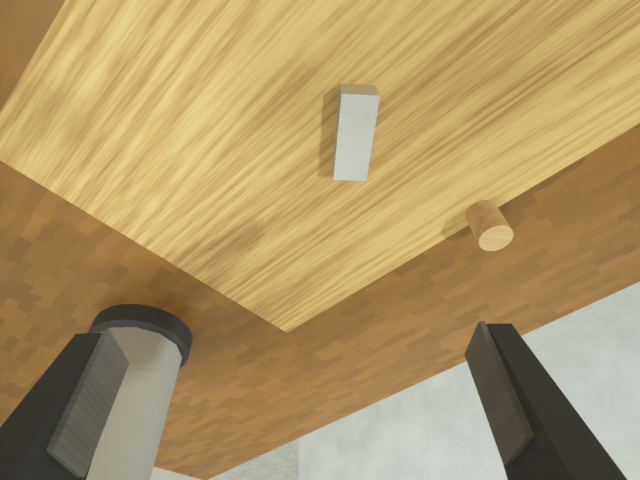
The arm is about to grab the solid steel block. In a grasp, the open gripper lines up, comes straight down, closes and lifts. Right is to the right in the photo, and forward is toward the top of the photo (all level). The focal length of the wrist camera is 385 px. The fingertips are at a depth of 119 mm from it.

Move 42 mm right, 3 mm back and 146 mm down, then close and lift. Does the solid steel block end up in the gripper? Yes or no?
Yes
